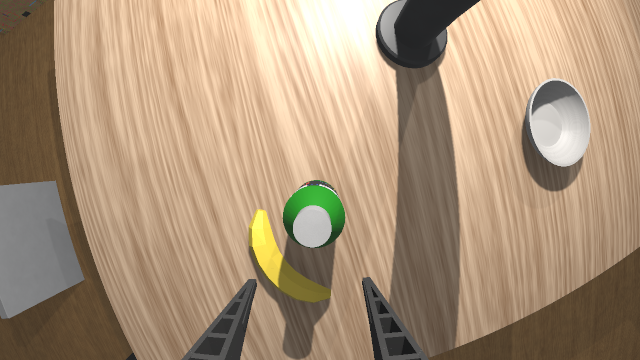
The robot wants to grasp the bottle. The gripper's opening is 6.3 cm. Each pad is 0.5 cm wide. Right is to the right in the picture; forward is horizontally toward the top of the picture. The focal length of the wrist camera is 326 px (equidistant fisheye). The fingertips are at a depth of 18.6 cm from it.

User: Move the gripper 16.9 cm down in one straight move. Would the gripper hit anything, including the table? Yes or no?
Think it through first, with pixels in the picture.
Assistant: Path of the gripper's tip: (309, 282) to (315, 227)
Height above the table: 20.2 cm to 3.3 cm
Nothing is in the way.
Answer: No

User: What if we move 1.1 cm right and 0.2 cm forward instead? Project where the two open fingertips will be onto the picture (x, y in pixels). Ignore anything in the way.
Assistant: (274, 280) and (379, 277)

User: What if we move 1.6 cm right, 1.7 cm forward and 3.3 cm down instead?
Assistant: (287, 242) and (379, 239)
